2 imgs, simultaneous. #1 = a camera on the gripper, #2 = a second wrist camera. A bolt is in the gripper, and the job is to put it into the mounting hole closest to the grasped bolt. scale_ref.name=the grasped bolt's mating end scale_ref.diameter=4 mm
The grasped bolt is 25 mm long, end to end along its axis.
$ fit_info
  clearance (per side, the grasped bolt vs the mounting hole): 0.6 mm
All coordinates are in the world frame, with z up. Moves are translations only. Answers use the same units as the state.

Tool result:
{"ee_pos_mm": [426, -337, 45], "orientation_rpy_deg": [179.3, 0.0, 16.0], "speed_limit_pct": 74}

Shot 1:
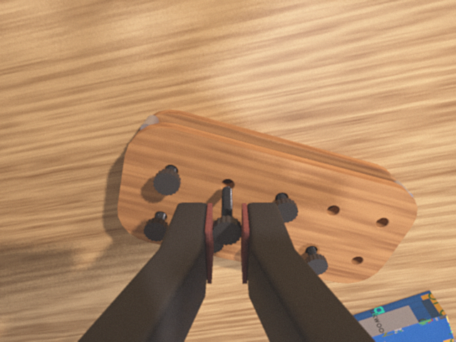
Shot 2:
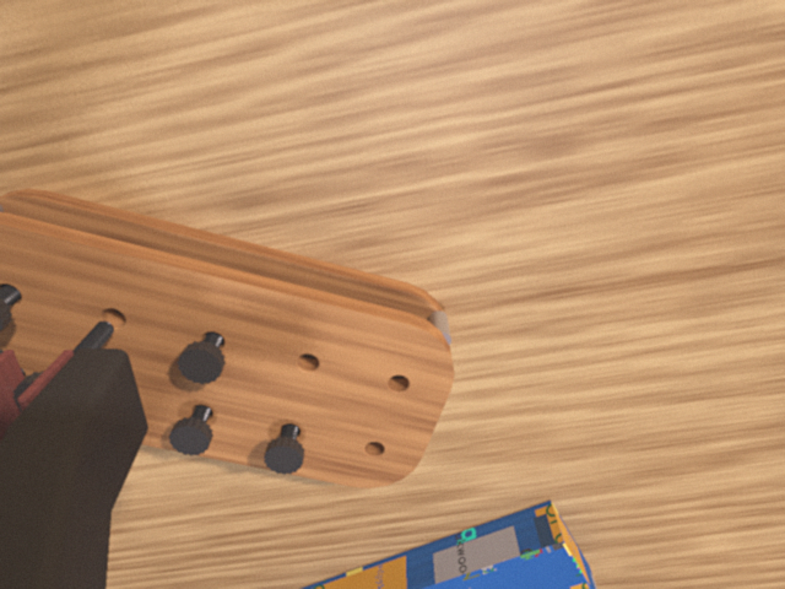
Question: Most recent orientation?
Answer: [179.3, 0.0, 16.0]
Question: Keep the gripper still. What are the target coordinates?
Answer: [426, -337, 45]
